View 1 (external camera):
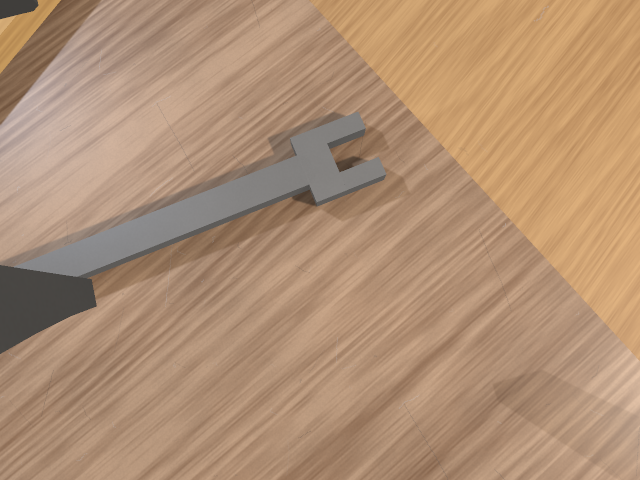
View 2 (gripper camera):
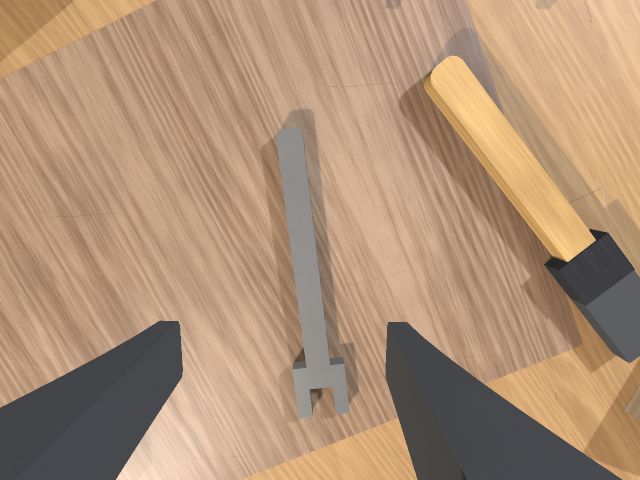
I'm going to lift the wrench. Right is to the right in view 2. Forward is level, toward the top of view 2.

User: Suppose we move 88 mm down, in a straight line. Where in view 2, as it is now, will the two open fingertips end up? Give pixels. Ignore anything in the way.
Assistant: [242, 269] and [356, 270]

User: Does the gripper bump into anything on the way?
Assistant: No

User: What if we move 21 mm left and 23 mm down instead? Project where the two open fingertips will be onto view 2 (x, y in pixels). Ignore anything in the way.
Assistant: [147, 317] and [316, 318]

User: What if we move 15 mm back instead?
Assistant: [185, 395] and [384, 396]

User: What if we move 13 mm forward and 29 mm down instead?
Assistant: [208, 276] and [373, 277]

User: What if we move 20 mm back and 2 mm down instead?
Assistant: [188, 406] and [383, 407]
